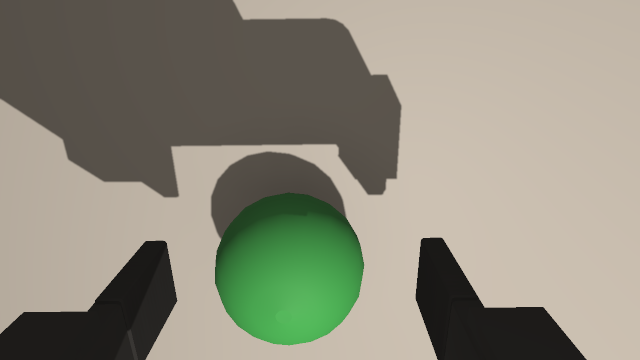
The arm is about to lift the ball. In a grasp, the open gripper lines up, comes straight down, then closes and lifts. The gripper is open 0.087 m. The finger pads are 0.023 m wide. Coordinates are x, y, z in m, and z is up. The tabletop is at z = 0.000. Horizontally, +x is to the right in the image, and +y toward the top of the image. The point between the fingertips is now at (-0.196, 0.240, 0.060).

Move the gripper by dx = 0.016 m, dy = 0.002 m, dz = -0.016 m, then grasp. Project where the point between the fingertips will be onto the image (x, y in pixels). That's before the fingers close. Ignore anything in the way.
(338, 243)

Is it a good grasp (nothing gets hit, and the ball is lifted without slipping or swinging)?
No
